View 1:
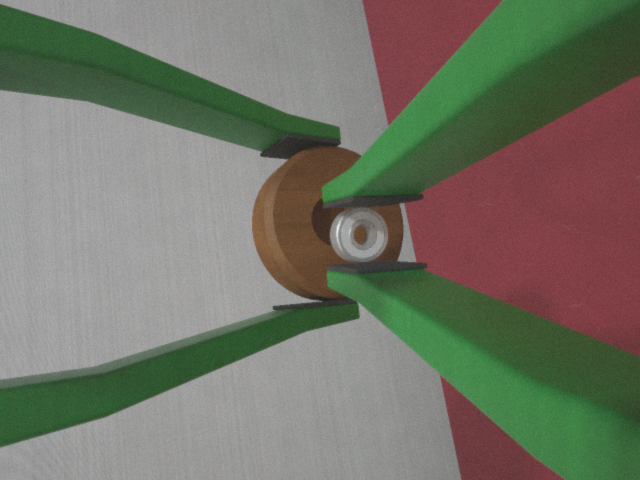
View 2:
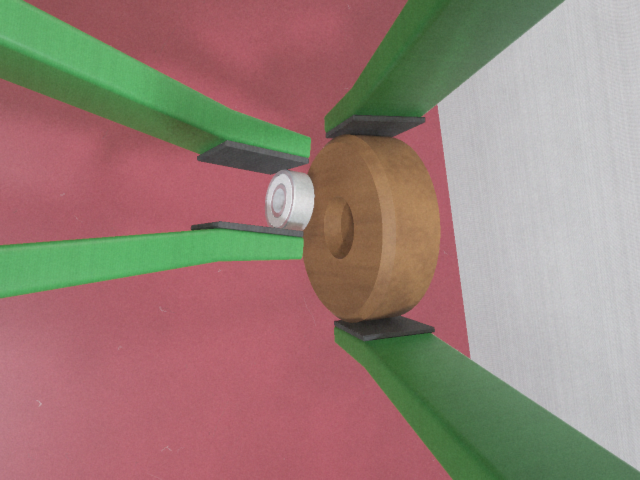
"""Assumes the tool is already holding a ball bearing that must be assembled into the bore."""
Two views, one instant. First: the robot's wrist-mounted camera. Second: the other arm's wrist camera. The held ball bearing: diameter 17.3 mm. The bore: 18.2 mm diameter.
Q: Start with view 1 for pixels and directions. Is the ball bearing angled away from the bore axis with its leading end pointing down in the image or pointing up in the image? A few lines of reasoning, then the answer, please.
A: Leading end at (355, 235)
10 mm back along its center line: (369, 234)
If it were straight, that would be at (372, 229)
The difference has a component of 3.3 px down in the image
At about 3.35 px/mm, that's 3.3 / 3.35 = 1.0 mm
Its rear end leans asin(1.0 / 10) = 6° that way, so its leading end points up in the image
Answer: up
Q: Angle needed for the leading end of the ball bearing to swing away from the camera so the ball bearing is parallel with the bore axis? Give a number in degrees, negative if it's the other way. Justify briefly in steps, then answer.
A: Leading end at (355, 235)
10 mm back along its center line: (369, 234)
If it were straight, that would be at (372, 229)
The difference has a component of 4.4 px closer to the camera
At about 2.82 px/mm, that's 4.4 / 2.82 = 1.6 mm
Its rear end leans asin(1.6 / 10) = 9° that way, so its leading end points farther from the camera
Answer: -9
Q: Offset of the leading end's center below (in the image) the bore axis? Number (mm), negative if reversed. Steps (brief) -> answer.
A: Leading end at (355, 235), bore at (335, 220)
Gap along the axis ≈ 12.5 mm
Pushed straight in, it lands at (337, 241)
Its miss has a component of 20.0 px down in the image
Scale that way ≈ 2.9 px/mm
Offset = 20.0 / 2.9 = 6.9 mm
Answer: 6.9
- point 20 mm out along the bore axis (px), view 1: (365, 207)
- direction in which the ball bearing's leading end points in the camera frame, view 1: [-0.30, 0.02, 0.95]
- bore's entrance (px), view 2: (338, 227)
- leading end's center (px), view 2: (297, 203)
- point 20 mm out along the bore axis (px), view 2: (273, 230)
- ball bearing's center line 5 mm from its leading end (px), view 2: (281, 201)
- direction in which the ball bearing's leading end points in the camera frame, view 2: [0.85, 0.10, 0.53]
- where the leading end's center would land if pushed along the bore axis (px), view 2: (336, 202)
